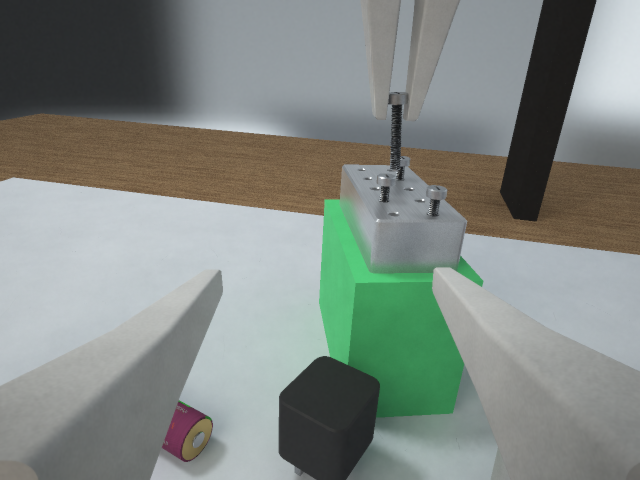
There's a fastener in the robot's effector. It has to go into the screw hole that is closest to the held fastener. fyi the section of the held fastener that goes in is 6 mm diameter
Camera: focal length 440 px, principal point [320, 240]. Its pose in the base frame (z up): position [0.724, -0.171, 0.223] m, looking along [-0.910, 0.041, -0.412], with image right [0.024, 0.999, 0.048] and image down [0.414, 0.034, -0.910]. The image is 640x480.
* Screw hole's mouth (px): [393, 213]
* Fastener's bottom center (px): [395, 169]
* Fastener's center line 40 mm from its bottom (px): [397, 93]
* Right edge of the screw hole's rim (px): [399, 214]
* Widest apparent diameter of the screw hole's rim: 12 px
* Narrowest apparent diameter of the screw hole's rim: 4 px
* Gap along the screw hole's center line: 25 mm
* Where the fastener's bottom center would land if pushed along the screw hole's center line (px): [390, 211]
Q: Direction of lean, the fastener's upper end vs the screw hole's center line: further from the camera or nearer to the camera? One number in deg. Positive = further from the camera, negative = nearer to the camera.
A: -1.1
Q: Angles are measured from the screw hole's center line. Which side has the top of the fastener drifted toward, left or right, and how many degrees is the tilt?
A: Left, 5.0°
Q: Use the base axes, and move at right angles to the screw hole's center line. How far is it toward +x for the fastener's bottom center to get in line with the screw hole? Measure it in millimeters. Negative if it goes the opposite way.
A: 3
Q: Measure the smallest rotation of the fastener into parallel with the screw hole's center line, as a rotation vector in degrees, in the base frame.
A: [-5, 0, 0]
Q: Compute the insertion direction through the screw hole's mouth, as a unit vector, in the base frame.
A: [0.00, 0.00, -1.00]
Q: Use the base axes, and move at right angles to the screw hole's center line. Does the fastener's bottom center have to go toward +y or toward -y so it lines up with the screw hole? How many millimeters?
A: +y, 2 mm
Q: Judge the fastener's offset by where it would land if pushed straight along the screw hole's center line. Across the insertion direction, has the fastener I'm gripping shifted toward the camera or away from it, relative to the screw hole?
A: It has shifted away from the camera.
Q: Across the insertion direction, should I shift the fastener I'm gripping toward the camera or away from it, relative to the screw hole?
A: I should shift it toward the camera.
